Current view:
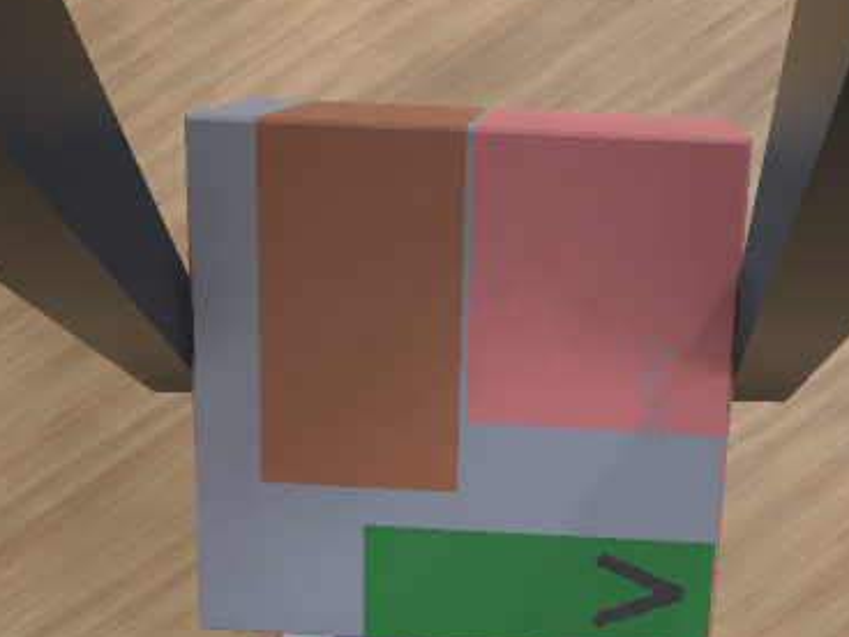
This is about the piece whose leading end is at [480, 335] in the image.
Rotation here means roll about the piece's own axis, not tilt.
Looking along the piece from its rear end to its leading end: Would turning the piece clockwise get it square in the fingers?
No

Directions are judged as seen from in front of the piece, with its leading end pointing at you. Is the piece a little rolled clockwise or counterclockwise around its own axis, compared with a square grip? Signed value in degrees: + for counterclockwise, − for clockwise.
+2

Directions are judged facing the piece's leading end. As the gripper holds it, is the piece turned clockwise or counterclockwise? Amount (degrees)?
2° counterclockwise
